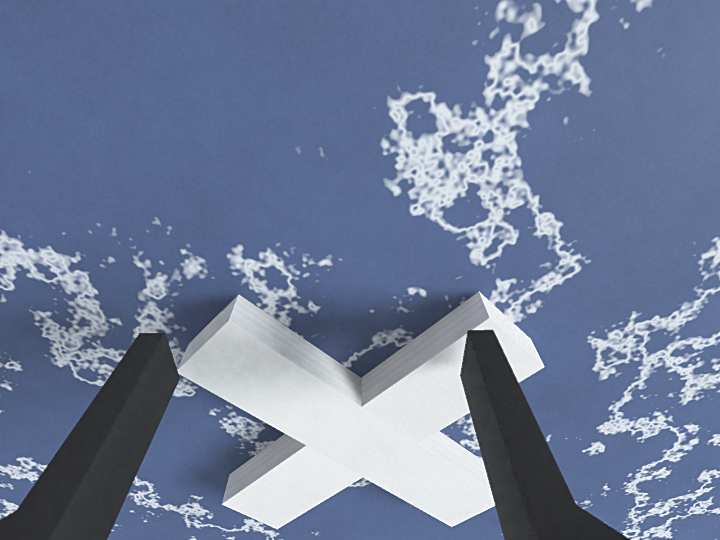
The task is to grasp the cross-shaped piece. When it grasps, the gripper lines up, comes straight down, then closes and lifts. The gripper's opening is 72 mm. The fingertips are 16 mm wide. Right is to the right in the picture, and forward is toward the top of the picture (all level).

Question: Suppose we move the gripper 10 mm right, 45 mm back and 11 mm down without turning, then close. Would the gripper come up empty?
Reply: No

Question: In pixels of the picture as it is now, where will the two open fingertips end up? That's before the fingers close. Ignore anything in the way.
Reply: [247, 435] and [468, 432]

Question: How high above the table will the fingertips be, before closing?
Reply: 5 mm
